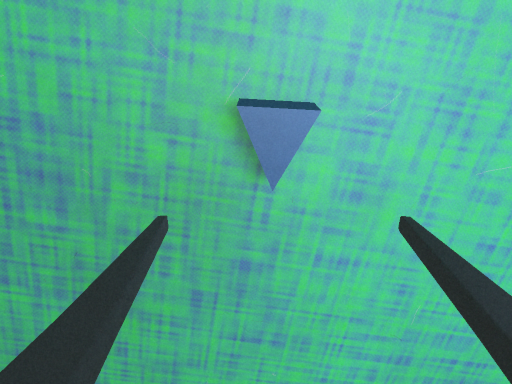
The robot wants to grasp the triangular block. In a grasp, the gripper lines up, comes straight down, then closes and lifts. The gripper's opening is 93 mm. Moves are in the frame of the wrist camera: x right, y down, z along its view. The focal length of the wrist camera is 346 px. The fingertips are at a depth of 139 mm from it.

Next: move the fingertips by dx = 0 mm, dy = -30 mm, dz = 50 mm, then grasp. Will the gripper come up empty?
Yes

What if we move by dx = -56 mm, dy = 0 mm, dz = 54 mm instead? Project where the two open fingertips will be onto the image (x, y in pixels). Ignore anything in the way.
[92, 213] and [258, 213]

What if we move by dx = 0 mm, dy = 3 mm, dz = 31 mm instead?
[183, 222] and [373, 223]

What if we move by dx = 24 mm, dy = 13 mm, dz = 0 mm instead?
[226, 254] and [457, 254]

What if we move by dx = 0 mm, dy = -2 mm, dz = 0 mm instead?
[167, 216] and [399, 217]
